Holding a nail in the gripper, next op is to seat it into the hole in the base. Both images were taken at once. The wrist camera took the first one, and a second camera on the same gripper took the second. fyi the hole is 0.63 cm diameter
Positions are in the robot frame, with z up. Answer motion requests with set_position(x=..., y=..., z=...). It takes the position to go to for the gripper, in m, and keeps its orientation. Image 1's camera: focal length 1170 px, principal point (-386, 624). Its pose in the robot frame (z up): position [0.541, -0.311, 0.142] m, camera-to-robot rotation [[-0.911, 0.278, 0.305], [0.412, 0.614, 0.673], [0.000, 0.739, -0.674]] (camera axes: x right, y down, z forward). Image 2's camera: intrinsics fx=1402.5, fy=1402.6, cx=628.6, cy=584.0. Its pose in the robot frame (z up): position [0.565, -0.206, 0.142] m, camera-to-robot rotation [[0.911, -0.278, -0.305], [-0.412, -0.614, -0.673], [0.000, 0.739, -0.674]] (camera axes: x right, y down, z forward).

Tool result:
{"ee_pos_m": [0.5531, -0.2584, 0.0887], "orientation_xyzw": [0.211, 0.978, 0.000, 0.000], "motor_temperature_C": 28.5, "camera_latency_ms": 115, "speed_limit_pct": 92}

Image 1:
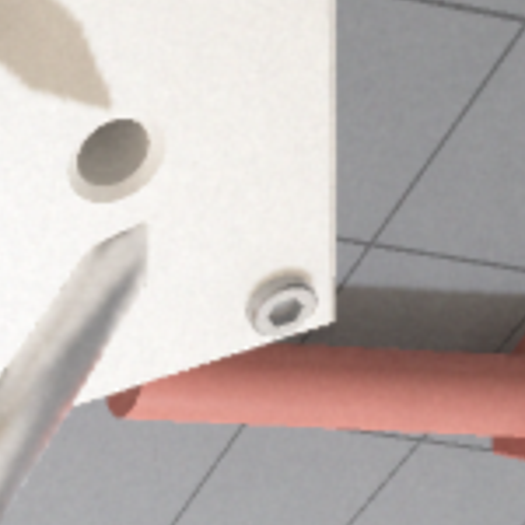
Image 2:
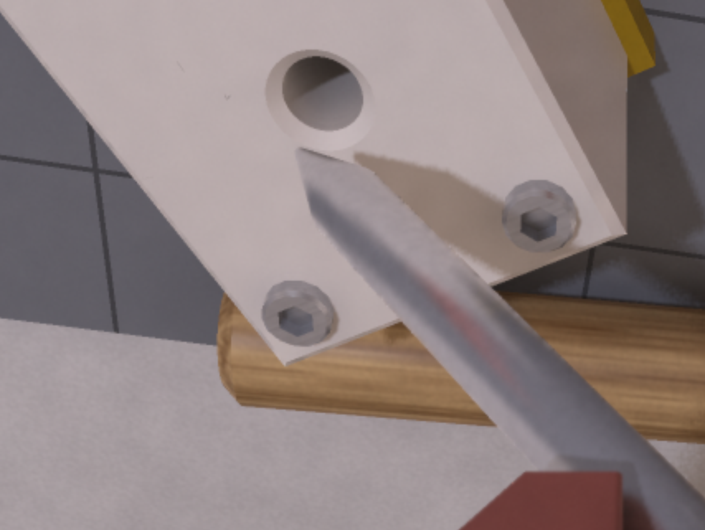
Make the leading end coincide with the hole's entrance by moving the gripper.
set_position(x=0.5525, y=-0.2595, z=0.0790)
